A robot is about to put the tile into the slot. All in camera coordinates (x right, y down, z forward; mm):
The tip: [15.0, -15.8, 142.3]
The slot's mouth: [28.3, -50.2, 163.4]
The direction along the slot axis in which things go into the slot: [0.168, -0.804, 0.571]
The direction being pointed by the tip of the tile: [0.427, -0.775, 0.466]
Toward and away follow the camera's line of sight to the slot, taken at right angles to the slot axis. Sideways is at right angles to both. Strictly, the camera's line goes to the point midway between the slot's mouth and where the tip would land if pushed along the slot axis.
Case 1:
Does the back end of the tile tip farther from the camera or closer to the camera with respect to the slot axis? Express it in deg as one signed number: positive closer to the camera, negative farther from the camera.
-3.8
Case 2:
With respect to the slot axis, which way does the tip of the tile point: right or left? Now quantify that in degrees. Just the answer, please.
15.7° right
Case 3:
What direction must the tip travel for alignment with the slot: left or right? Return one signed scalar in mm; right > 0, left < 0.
6.5
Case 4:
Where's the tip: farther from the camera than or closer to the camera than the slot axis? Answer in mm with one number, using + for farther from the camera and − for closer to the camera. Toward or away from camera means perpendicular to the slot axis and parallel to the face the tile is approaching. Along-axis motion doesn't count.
2.5
